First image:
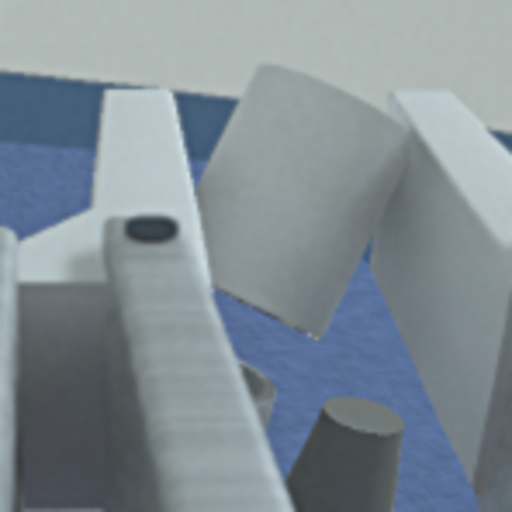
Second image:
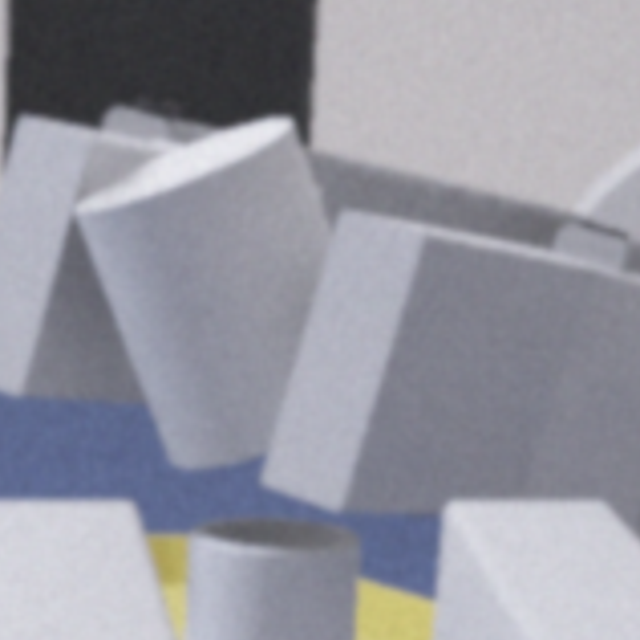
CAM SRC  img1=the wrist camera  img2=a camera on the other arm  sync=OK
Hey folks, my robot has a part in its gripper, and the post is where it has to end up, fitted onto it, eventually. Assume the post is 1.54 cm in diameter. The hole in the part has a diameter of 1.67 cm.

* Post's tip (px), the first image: [211, 375]
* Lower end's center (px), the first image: [239, 301]
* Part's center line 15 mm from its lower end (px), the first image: [299, 182]
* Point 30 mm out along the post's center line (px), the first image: [270, 125]
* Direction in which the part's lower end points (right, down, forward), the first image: [-0.45, 0.89, -0.05]
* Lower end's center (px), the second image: [277, 423]
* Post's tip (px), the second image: [275, 534]
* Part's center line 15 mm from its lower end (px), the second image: [219, 267]
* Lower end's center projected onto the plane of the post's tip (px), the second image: [272, 531]
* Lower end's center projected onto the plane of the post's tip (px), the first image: [219, 380]
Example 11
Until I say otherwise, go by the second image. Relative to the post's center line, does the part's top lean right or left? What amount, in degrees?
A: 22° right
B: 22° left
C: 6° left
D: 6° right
B
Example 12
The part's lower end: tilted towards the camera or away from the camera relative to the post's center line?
Away
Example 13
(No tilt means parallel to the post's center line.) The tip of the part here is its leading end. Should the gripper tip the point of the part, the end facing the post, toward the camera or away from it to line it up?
Toward the camera
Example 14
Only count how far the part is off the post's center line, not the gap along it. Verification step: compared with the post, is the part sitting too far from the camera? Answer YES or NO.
YES
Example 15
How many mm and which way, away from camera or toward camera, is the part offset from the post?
1.2 mm away from the camera.
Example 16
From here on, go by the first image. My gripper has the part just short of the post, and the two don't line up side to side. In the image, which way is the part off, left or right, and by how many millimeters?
Right, 1.0 mm
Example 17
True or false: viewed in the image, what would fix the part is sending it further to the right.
False
